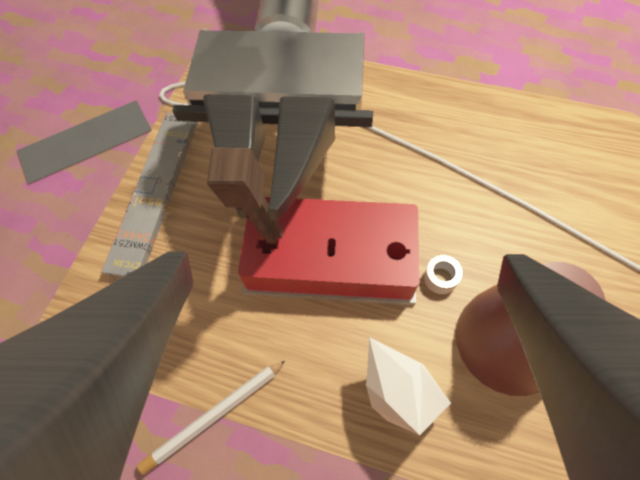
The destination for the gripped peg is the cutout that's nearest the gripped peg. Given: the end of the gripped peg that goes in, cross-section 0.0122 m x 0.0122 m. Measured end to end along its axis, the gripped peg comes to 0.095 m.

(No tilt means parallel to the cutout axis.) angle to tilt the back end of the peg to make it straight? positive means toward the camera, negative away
-7°

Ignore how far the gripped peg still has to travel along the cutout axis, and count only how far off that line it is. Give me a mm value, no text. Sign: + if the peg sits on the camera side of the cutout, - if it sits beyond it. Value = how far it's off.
-1.9

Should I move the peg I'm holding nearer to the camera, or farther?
I should move it nearer.

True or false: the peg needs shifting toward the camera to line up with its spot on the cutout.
True

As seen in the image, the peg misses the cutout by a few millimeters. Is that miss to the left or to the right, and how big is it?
To the right, 5.2 mm

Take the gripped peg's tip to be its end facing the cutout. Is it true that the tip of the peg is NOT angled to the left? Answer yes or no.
yes

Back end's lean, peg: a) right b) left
b
